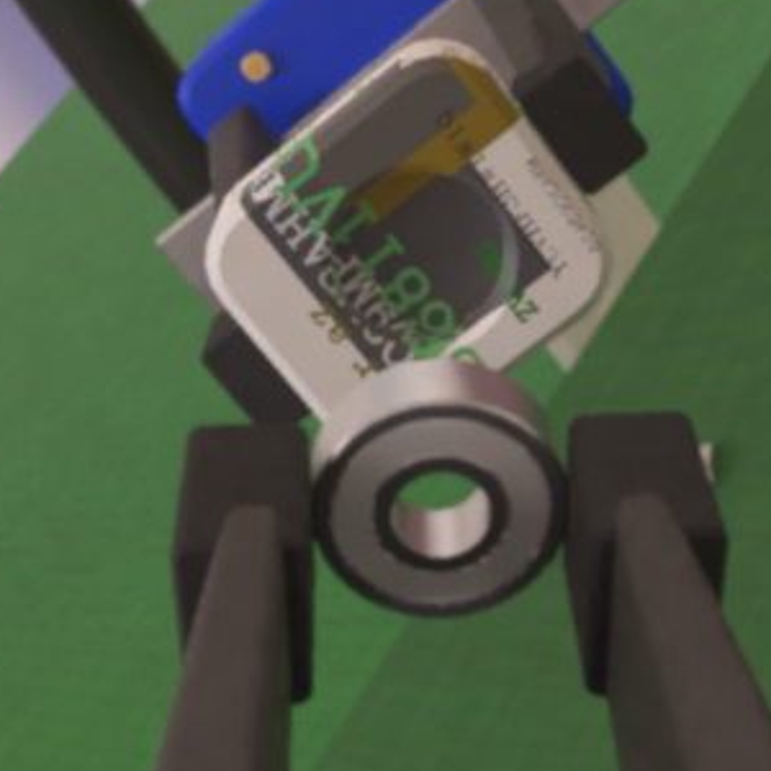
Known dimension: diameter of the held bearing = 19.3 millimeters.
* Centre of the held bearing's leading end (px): (436, 470)
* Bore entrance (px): (419, 262)
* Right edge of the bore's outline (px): (508, 263)
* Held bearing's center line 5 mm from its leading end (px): (439, 504)
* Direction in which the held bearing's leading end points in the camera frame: [0.00, -0.57, 0.82]
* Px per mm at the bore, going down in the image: 8.8
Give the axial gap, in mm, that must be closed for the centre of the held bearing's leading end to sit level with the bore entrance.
Can't tell exactly when looking along the axis: about 61 to 83 mm. A side view would settle it.
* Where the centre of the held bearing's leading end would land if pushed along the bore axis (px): (419, 262)
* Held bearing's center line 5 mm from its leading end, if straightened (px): (438, 493)
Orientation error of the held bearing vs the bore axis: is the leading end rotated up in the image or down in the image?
Up
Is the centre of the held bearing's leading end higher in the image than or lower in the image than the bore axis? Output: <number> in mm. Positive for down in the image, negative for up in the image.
0
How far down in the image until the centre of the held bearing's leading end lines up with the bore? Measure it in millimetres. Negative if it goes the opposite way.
0
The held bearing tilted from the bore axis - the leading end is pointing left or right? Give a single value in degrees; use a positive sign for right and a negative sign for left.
-1.5
